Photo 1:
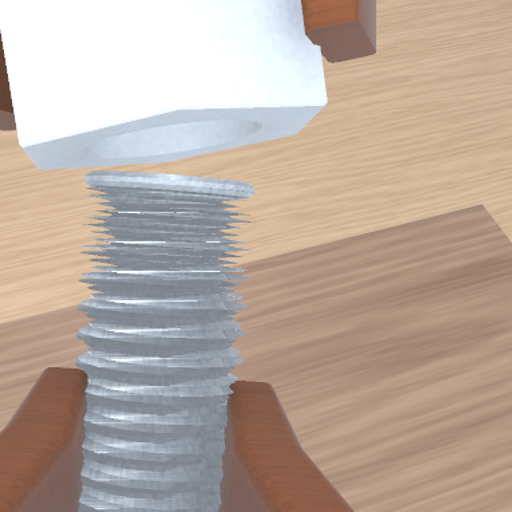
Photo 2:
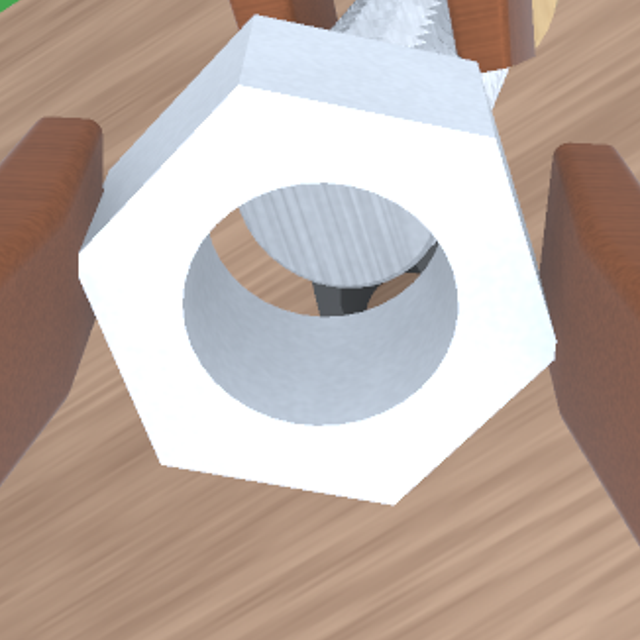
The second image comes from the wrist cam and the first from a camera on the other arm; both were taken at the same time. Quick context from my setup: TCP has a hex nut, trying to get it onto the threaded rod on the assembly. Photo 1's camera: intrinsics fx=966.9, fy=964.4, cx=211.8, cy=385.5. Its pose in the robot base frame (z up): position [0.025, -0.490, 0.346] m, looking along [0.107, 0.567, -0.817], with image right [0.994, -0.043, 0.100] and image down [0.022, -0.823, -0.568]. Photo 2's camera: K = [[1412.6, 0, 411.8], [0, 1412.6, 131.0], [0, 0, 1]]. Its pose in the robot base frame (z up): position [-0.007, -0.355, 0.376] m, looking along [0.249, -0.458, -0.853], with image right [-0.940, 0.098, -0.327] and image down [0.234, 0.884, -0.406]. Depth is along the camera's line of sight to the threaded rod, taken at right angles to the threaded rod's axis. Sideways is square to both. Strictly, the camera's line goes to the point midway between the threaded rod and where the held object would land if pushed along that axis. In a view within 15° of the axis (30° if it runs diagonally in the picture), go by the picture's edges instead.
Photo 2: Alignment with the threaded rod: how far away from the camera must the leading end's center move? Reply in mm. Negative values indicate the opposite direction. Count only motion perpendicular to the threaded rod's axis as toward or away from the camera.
0

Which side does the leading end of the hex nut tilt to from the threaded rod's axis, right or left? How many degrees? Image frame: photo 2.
left, 11.7°
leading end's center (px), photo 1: [172, 140]
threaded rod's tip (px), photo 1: [170, 177]
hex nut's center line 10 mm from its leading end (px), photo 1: [158, 49]
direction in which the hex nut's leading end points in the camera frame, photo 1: [0.15, 0.98, 0.10]
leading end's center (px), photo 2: [325, 211]
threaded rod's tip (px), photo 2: [336, 192]
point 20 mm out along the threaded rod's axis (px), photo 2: [273, 296]
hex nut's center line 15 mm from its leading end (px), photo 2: [321, 295]
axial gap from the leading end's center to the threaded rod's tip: 4 mm
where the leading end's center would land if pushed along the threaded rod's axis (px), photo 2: [337, 192]
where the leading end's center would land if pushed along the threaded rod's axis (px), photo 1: [169, 177]
